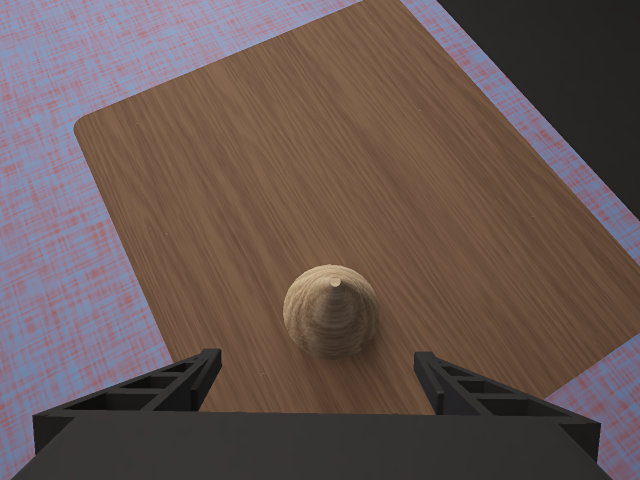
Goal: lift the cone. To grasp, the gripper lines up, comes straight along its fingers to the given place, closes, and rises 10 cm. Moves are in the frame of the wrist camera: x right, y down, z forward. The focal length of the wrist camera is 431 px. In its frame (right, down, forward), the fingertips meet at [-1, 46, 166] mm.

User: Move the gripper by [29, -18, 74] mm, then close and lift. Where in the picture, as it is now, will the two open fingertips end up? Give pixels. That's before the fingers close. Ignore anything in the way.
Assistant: [304, 290] and [436, 292]

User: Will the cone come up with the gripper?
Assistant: Yes.

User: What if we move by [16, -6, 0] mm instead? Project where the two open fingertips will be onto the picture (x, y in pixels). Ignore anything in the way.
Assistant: [264, 343] and [455, 345]

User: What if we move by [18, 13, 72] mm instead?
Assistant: [284, 345] and [417, 347]

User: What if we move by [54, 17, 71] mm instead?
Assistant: [349, 353] and [484, 355]

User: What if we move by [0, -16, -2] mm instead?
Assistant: [220, 317] and [414, 320]

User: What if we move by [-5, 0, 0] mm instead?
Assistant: [209, 358] and [401, 361]

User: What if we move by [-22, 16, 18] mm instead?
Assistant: [180, 385] and [353, 387]

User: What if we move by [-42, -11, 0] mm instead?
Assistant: [113, 331] and [305, 333]
